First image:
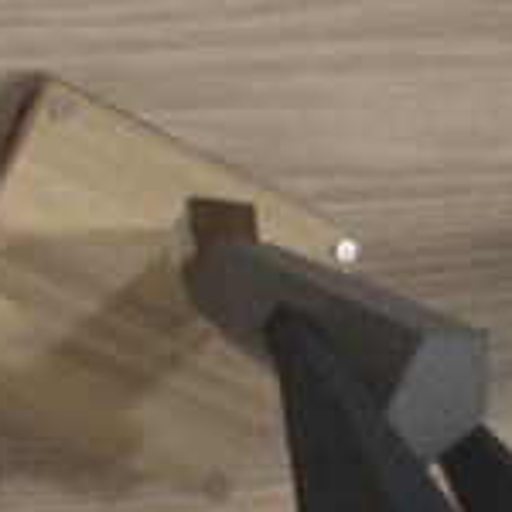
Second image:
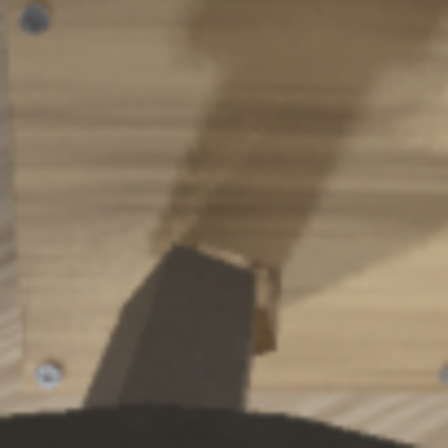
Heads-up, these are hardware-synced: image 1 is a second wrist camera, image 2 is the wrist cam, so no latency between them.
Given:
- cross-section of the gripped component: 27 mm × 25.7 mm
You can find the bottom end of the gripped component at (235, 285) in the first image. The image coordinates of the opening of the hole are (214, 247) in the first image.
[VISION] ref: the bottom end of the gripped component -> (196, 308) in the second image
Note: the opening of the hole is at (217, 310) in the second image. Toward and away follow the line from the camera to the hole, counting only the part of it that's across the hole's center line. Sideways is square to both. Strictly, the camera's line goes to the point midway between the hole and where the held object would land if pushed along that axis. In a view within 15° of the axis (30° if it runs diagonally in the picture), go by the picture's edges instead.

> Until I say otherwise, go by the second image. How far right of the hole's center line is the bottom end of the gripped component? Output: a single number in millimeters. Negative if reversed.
-4.2
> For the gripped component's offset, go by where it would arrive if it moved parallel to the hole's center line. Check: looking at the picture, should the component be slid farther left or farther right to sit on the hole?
Farther right
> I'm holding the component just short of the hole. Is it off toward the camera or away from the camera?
It's off toward the camera.
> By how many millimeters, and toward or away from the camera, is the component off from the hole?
6.7 mm toward the camera.
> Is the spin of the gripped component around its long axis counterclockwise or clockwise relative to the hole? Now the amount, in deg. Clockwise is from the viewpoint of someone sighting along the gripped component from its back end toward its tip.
0 degrees
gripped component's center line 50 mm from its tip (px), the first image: (349, 348)
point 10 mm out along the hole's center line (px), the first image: (226, 253)
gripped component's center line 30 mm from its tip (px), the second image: (177, 382)
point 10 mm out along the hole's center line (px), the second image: (220, 331)
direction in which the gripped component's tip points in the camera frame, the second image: [0.15, -0.44, 0.89]
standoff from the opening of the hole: 12.3 mm
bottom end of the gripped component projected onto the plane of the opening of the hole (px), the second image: (193, 283)
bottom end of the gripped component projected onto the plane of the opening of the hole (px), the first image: (220, 275)
